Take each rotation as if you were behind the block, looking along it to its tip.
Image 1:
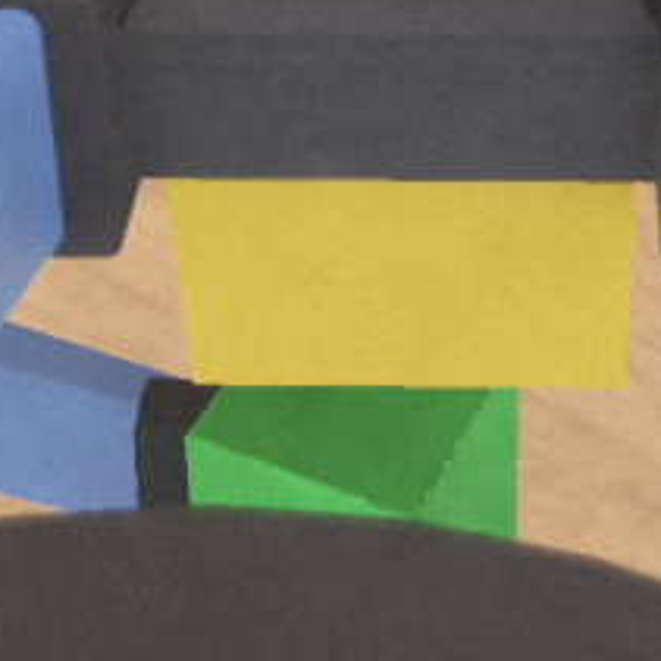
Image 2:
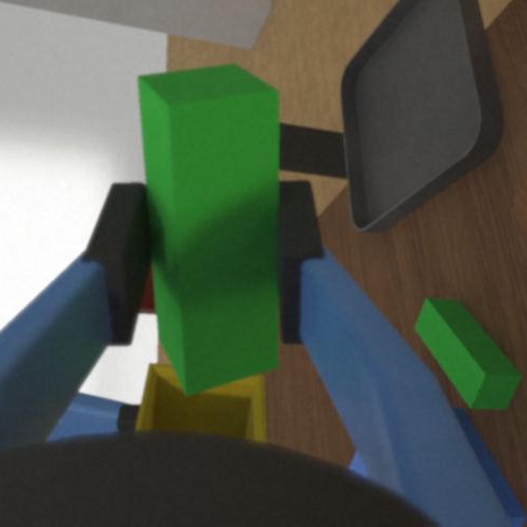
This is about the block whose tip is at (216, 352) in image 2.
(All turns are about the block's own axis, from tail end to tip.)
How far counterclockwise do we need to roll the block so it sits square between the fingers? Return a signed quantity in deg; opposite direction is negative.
-23
